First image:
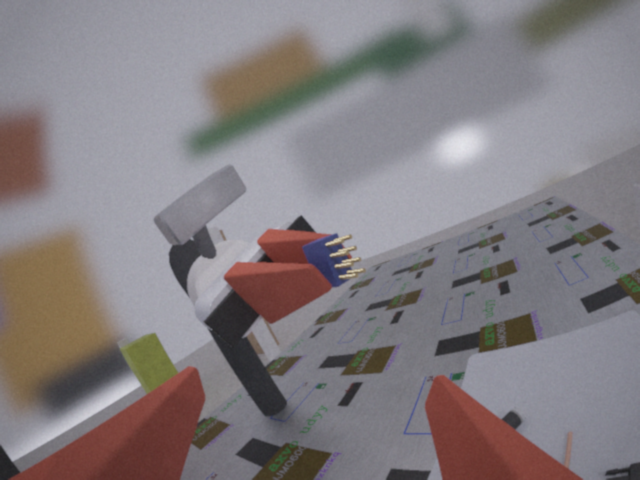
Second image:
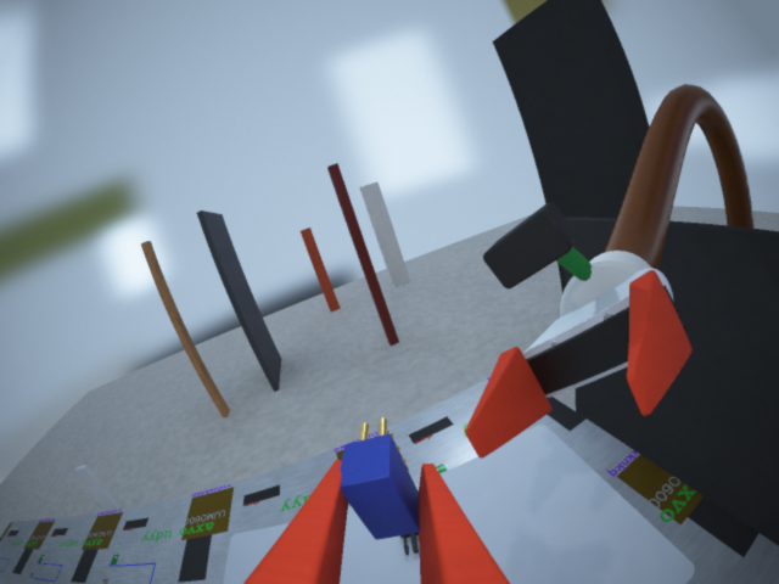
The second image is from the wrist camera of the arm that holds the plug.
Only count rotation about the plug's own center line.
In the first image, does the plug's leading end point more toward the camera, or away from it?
Toward

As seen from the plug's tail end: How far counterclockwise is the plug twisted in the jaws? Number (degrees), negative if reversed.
+22

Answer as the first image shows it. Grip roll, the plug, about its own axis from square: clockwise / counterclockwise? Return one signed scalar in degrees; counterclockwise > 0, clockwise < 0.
-22

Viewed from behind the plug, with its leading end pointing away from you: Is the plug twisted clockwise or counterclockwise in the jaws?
Counterclockwise
